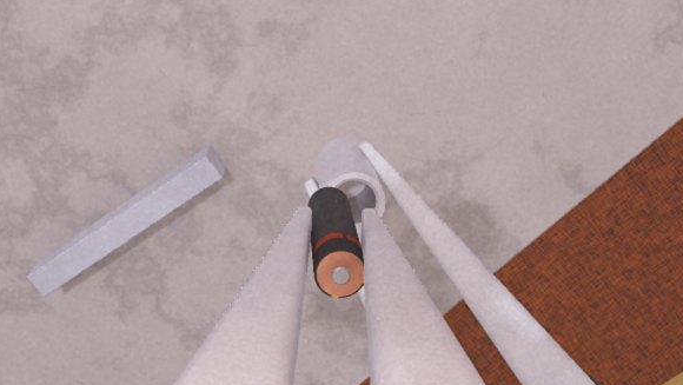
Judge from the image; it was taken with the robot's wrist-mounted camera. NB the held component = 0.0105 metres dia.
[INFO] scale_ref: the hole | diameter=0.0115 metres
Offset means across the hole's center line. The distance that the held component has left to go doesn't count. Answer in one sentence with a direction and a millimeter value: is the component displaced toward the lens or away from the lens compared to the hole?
It is displaced 1.5 mm toward the lens.
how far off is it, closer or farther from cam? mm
closer, 1.5 mm
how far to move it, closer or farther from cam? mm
farther, 1.5 mm
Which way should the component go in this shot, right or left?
It should go right.
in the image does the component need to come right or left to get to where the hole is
right
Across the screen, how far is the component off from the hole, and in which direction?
6.3 mm to the left
